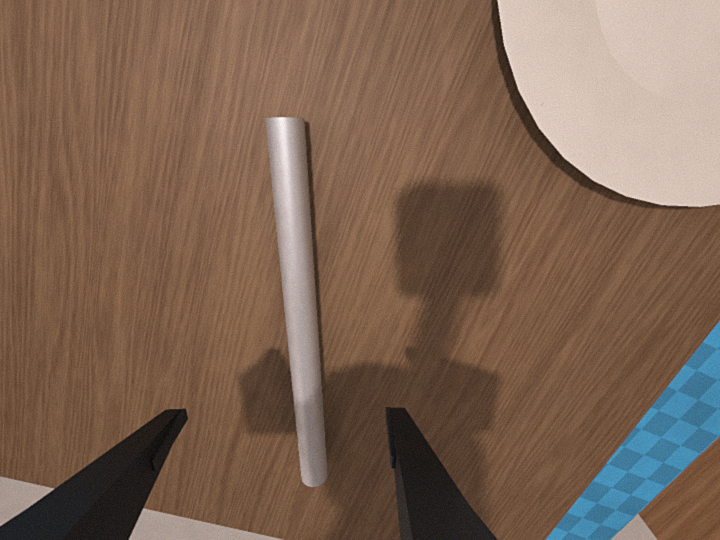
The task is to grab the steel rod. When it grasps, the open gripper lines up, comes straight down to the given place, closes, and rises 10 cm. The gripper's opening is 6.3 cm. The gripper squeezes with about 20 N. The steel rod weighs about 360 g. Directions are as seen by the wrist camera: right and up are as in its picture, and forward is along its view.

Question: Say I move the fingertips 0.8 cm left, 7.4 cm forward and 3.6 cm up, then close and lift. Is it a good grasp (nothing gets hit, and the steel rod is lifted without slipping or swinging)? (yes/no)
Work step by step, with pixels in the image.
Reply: Open fingertips: (241, 288) and (360, 288)
Their height above the table: 0.4 cm
Way in: clear.
The fingers overlap it by 1.2 cm from their tips.
Width at the pads: 1.6 cm
Once gripped, the pads press on it head-on.
Weight: about 360 g
Center of mass: (302, 331), 2.3 cm horizontally from the middle of where it's gripped
The pads can hold that.
Answer: yes

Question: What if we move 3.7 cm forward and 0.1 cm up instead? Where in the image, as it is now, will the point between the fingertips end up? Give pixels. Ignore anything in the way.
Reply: (305, 375)

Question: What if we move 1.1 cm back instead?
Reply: (278, 427)

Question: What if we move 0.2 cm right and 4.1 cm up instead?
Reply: (292, 284)

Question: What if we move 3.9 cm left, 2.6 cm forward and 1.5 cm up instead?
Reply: (200, 347)

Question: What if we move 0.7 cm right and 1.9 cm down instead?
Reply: (310, 471)

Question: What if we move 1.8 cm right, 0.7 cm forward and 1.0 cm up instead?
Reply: (343, 373)

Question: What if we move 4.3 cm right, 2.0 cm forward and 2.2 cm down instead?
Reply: (413, 448)
